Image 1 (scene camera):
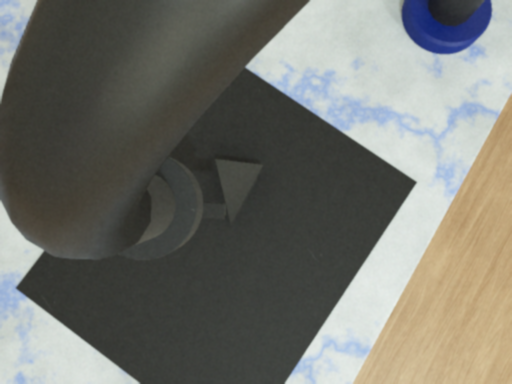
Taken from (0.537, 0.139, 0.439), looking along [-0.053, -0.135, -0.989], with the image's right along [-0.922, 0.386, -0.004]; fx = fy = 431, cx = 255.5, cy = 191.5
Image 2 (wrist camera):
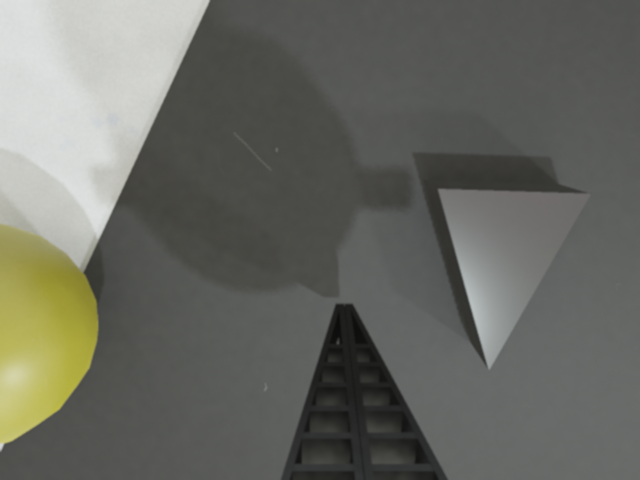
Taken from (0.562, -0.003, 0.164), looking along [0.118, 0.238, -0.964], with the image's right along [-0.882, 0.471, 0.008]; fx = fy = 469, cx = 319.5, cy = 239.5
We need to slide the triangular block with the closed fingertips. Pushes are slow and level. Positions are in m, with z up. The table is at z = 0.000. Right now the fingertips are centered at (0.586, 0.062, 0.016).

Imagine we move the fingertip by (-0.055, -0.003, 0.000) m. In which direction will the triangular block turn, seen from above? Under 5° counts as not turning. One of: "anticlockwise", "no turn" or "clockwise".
clockwise
